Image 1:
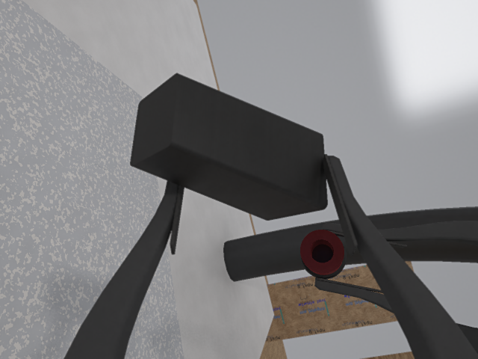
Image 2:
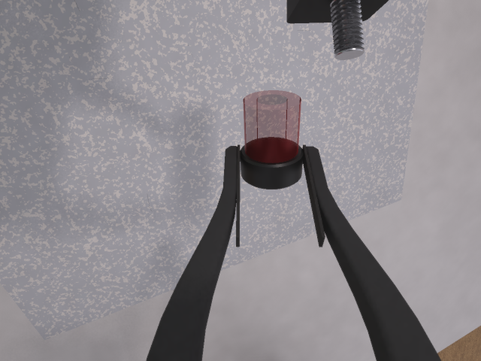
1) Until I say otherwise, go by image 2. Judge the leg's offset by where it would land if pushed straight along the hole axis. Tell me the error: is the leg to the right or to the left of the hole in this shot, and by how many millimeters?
To the right, 19.9 millimeters

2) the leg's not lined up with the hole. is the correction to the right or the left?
to the left

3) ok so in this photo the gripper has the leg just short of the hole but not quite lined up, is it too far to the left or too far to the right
too far to the right

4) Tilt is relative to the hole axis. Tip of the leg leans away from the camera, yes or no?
No

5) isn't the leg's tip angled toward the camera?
yes

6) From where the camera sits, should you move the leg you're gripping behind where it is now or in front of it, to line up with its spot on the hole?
In front

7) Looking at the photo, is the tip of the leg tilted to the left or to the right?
To the right.

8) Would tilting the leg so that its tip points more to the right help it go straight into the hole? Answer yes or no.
no
